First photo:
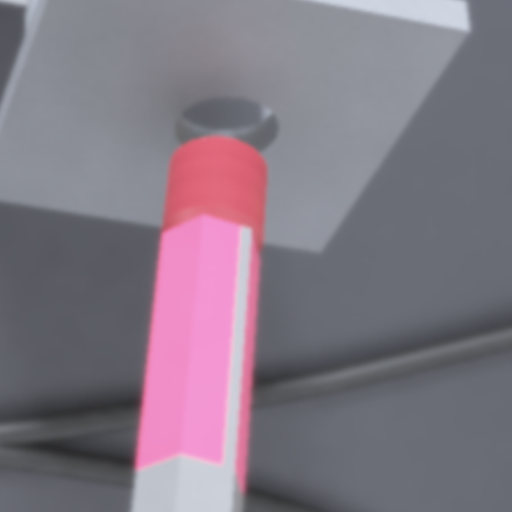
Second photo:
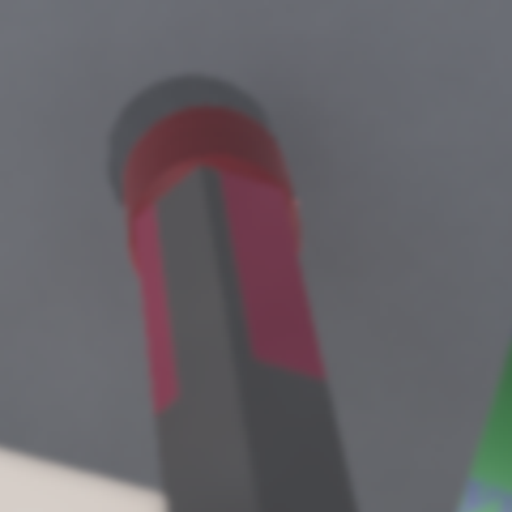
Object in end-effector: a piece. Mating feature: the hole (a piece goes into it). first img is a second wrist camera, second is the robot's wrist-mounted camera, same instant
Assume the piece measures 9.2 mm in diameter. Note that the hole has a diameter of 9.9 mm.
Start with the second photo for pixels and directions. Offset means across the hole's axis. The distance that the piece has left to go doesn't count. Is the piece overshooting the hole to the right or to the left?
right

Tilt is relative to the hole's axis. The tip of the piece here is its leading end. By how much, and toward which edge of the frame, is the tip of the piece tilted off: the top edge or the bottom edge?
5° toward the top edge

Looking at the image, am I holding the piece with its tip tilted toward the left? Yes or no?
Yes

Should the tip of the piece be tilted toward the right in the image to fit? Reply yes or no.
yes
